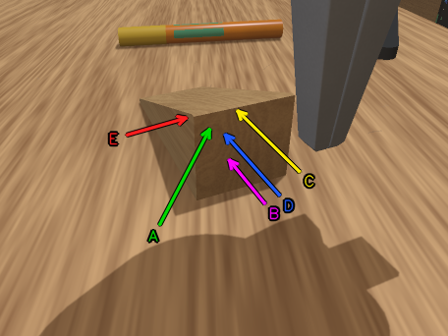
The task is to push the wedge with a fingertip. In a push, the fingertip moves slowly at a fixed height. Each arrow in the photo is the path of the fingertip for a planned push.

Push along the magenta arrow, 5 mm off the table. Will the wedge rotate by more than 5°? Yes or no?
No
